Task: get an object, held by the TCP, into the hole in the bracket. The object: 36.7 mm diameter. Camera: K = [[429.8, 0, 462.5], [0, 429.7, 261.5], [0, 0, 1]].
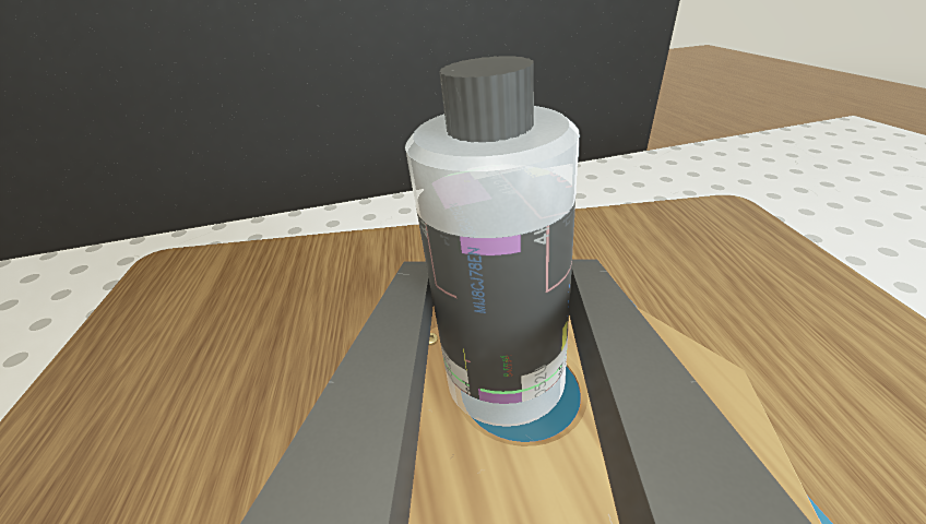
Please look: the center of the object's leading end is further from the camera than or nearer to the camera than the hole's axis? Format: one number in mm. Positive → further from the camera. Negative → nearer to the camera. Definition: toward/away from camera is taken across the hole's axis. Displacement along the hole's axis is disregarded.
-3
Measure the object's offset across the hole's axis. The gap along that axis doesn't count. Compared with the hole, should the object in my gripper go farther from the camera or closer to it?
It should go farther from the camera.
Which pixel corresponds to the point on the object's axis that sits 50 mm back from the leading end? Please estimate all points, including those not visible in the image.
[497, 248]
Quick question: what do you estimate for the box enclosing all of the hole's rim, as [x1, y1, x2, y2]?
[461, 342, 581, 439]
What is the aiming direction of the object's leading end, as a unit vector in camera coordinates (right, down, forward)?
[0.10, 0.81, 0.57]
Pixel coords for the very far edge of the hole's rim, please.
[521, 342]
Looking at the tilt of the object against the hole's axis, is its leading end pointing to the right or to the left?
right
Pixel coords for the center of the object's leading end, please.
[505, 378]
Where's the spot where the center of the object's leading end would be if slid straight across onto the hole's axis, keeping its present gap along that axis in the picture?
[520, 373]
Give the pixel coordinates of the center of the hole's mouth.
[520, 385]
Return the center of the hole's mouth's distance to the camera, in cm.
14.9 cm
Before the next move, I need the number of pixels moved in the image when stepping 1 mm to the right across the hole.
3.1
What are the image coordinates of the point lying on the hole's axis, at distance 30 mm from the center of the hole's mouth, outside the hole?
[524, 318]
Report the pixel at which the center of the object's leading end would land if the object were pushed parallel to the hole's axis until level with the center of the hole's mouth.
[505, 390]
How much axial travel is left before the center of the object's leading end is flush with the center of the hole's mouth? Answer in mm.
6 mm
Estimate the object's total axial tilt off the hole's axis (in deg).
4°
